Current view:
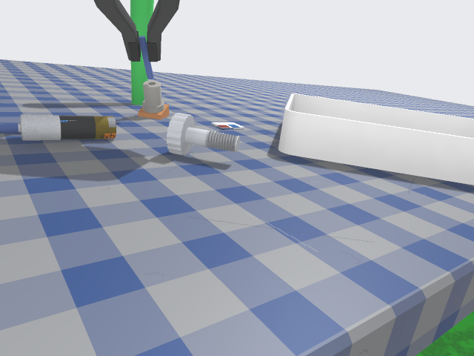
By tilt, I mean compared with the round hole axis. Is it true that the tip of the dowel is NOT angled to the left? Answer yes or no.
yes

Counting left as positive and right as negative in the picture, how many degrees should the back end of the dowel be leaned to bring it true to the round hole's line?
-7°
